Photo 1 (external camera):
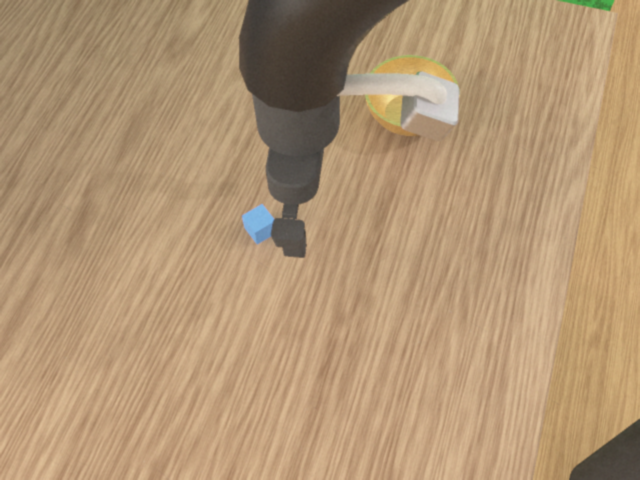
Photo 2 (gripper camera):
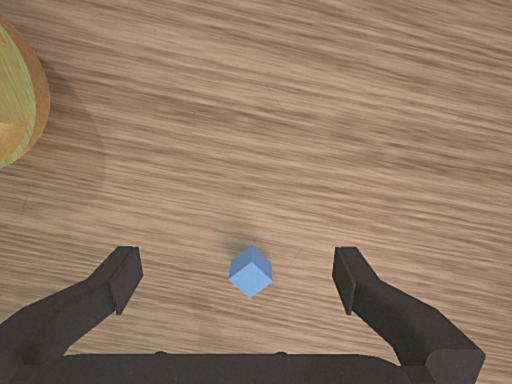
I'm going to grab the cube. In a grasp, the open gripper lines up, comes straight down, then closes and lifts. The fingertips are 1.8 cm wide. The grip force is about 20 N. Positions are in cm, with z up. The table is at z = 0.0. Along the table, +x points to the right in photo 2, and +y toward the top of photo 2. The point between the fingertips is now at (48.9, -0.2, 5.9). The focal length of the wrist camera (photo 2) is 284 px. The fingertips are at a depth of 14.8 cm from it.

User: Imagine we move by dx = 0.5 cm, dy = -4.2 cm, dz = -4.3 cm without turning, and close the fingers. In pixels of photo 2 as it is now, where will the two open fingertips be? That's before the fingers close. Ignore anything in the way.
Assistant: (179, 274) and (318, 274)

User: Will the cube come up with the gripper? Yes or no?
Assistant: Yes

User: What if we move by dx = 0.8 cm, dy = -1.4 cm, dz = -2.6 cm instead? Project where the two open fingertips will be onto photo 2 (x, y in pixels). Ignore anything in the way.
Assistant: (173, 256) and (333, 256)

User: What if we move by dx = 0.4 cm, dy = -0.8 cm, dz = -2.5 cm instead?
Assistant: (166, 247) and (328, 248)

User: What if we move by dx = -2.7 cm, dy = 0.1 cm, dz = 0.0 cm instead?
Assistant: (89, 259) and (281, 259)

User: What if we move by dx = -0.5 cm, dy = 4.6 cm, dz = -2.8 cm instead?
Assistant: (140, 161) and (320, 162)

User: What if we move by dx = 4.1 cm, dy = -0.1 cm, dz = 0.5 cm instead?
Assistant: (218, 269) and (415, 269)

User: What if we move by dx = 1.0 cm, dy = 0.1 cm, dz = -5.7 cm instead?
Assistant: (185, 211) and (326, 212)
